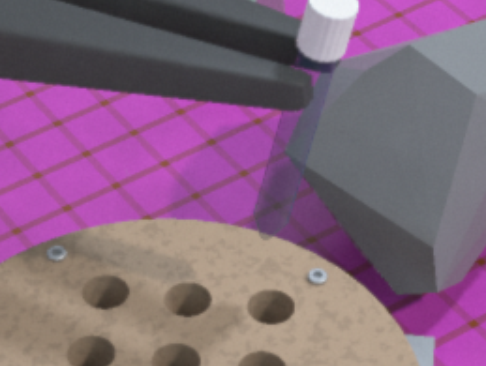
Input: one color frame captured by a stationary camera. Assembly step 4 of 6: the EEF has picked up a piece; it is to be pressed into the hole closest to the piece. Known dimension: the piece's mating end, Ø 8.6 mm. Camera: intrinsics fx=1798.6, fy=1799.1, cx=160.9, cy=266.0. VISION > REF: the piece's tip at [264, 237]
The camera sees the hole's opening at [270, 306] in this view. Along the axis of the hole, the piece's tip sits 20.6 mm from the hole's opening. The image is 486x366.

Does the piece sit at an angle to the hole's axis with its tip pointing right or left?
Left

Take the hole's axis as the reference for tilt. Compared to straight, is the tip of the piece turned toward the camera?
No

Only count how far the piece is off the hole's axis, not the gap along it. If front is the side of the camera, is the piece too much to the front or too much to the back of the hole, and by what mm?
Too much to the back, 3.5 mm.

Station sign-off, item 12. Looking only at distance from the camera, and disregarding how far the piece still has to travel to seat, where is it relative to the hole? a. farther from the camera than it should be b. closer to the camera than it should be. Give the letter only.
a

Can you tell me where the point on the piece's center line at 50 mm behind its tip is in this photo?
[309, 85]

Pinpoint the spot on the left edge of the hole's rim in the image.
[246, 306]

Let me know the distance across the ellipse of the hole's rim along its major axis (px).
48 px

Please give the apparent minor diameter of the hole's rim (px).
35 px

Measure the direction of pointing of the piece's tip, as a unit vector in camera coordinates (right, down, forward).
[-0.15, 0.66, 0.74]

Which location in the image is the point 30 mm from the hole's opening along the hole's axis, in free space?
[273, 219]

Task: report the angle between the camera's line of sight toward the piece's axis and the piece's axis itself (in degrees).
44.3°

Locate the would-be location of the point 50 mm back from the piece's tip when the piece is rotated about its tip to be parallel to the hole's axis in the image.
[268, 76]

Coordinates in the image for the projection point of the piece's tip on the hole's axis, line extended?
[272, 247]

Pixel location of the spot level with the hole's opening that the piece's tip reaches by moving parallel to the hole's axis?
[263, 296]
